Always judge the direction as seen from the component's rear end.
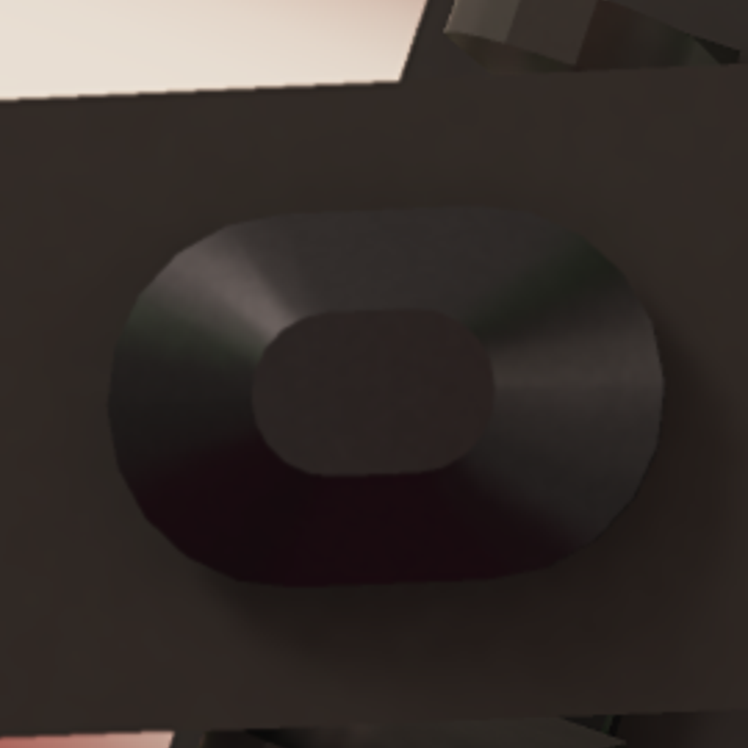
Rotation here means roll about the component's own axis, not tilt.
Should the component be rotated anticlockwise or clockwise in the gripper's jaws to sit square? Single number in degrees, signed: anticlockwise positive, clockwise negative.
21.1
